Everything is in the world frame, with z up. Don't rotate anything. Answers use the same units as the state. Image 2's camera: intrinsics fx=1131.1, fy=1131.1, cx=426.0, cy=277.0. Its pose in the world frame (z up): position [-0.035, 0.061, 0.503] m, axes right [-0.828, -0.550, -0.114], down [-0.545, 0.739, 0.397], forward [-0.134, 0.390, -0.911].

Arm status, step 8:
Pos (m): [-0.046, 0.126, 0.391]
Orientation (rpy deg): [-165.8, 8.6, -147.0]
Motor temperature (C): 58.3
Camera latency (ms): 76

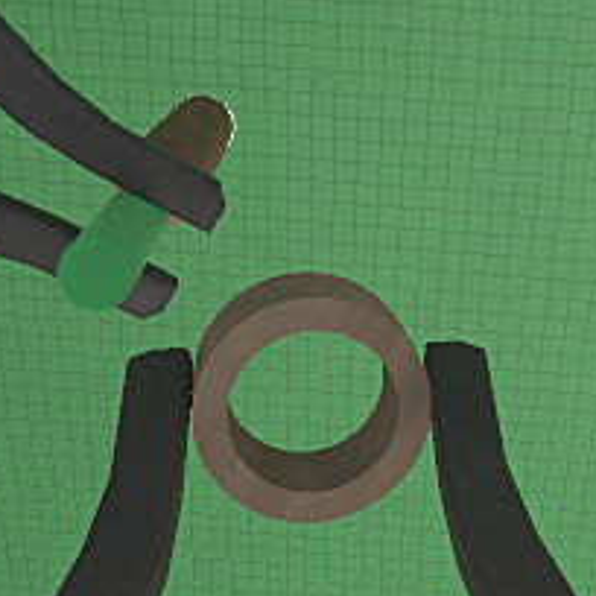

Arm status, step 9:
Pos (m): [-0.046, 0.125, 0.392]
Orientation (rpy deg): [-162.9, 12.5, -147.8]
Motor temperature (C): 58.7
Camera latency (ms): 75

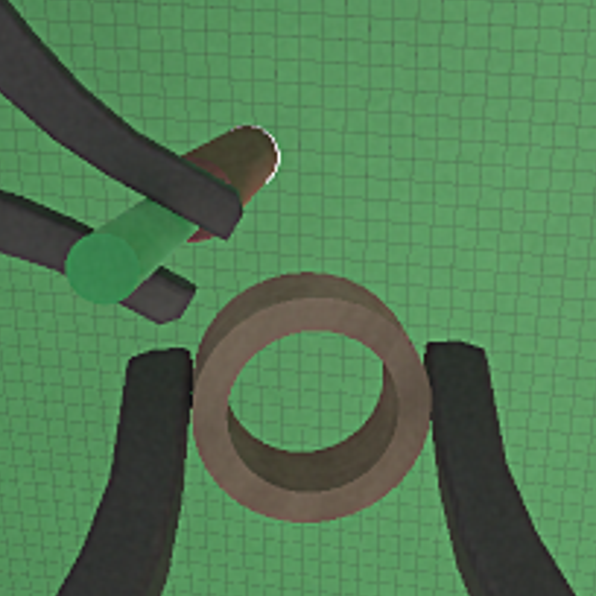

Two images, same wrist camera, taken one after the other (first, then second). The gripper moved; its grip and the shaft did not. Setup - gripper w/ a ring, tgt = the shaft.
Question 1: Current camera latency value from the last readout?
75 ms
